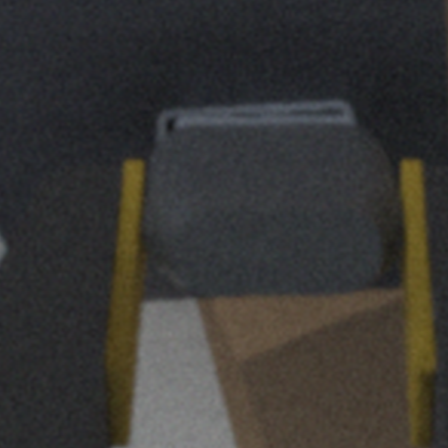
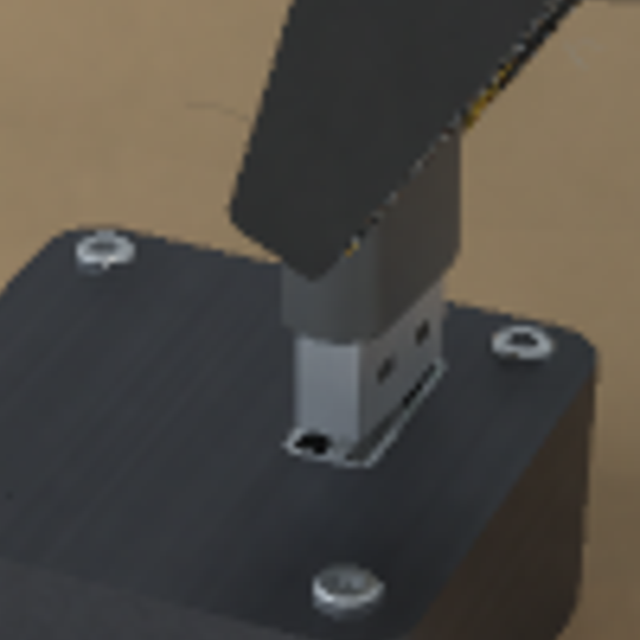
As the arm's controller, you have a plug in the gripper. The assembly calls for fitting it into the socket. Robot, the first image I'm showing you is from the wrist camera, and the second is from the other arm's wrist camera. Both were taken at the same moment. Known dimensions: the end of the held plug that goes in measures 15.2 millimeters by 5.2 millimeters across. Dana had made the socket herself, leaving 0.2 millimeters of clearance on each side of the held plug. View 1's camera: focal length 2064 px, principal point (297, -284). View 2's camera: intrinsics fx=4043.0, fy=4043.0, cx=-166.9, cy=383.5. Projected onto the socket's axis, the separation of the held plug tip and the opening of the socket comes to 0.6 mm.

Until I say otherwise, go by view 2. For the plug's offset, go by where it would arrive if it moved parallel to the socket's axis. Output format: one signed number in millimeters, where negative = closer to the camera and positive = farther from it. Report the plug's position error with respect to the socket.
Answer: 0.8

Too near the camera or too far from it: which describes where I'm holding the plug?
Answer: Too far from it.

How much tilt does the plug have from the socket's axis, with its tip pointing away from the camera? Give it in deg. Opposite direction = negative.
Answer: -3.3

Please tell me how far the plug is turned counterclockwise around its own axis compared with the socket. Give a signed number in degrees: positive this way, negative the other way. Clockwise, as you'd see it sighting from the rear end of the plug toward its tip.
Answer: -3.0

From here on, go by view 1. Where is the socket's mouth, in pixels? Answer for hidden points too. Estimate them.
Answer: (256, 144)

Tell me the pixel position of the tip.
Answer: (265, 145)

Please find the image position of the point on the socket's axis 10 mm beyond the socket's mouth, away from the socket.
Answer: (253, 180)

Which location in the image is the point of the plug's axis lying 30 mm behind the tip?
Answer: (276, 247)

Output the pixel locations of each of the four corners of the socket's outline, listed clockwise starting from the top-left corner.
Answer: (164, 117), (344, 108), (347, 171), (168, 180)

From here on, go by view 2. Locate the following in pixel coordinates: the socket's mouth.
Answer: (366, 405)

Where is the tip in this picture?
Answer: (370, 393)

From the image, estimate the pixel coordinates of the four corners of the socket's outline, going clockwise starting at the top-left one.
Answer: (369, 348), (439, 364), (363, 465), (291, 447)

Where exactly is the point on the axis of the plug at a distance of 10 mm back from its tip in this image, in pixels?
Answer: (371, 272)

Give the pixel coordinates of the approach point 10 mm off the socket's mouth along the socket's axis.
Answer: (372, 288)

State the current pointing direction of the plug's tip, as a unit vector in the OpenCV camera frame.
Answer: [0.05, 0.88, 0.47]

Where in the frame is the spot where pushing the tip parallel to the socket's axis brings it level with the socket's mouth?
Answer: (369, 400)

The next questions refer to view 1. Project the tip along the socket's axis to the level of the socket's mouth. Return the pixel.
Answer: (265, 143)
